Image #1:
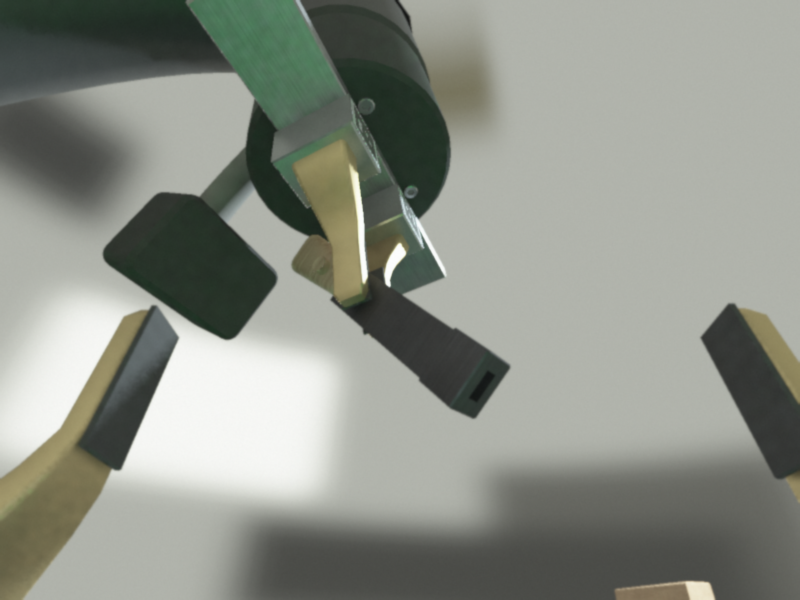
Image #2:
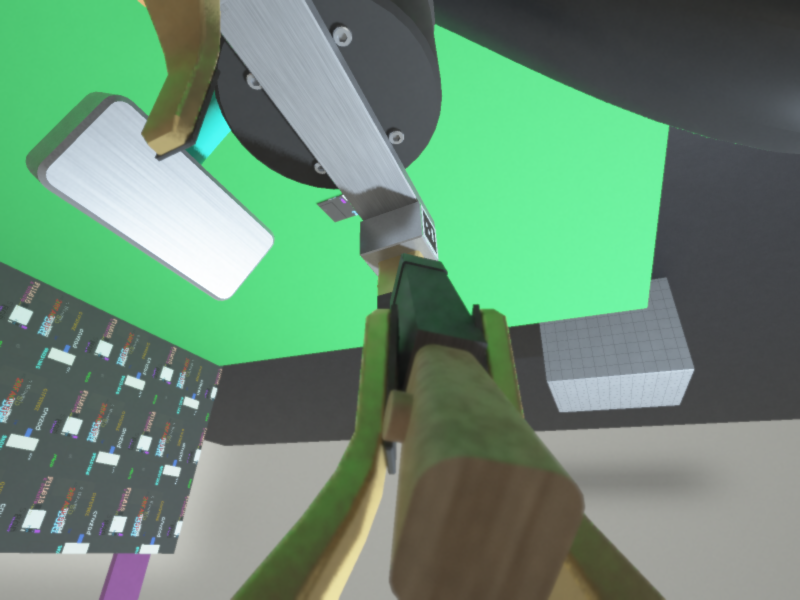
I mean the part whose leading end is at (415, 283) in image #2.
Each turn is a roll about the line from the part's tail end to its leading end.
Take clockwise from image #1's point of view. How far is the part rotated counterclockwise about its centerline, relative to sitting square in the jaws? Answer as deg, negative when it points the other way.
13.9
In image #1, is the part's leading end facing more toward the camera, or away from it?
toward
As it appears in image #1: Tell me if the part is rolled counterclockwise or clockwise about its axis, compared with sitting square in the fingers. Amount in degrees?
13.9° counterclockwise
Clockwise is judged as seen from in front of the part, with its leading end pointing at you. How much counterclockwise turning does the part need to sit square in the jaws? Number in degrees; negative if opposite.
-13.9
